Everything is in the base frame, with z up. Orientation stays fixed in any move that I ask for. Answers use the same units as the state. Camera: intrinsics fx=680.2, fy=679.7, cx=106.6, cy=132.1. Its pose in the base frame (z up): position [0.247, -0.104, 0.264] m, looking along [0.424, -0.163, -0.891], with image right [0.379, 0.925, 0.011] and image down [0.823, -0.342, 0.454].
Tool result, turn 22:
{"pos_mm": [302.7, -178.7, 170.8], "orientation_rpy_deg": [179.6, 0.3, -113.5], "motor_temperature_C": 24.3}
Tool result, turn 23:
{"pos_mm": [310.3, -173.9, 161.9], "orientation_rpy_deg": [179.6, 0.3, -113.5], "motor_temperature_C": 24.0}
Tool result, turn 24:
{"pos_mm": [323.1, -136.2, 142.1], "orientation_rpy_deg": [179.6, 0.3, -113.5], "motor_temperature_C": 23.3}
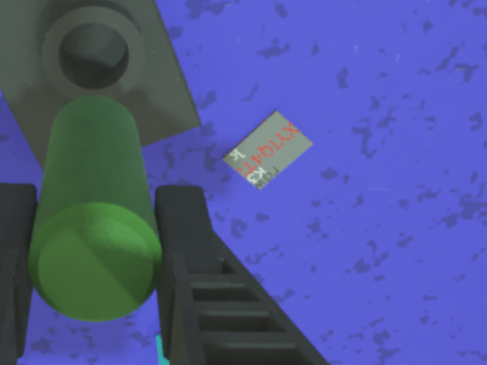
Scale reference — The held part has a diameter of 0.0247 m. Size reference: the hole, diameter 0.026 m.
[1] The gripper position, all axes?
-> [323.1, -136.2, 142.1]
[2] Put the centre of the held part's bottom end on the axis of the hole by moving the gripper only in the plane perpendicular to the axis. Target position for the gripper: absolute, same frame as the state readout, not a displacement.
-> [321.7, -136.3, 142.1]
